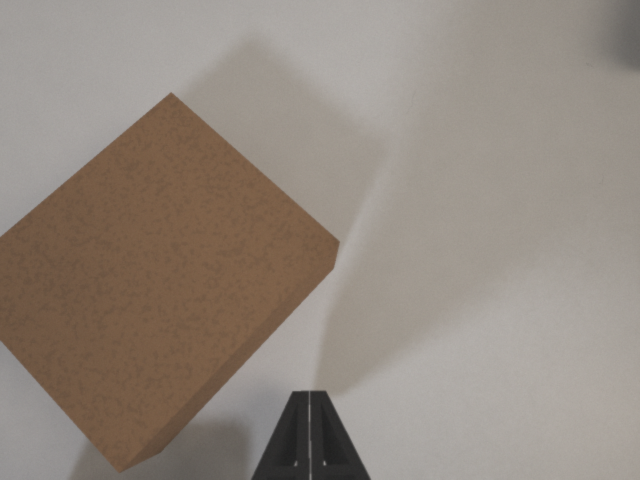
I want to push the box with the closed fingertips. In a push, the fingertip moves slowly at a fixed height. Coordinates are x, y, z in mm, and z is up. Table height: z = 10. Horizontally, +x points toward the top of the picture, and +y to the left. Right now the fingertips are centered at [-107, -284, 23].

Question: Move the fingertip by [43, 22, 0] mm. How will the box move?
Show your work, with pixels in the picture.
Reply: The push goes from [309, 414] to [234, 261].
In the picture, it goes mostly up.
The center of mass is at [165, 274]. Projected to the push's height, it's at [169, 276].
The push's line passes right of the center of mass.
Pushing up, right of the center of mass, turns it counterclockwise.
Answer: It slides, and turns counterclockwise by about 25° (seen from above).

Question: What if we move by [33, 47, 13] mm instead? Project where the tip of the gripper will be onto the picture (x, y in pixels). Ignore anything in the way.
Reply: [130, 285]

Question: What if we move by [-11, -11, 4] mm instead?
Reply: [350, 462]

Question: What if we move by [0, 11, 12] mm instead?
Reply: [264, 418]

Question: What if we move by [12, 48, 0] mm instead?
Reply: [137, 371]

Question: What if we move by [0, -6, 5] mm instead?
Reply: [333, 416]

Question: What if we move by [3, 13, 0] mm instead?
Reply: [262, 404]

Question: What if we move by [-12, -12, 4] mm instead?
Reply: [354, 467]
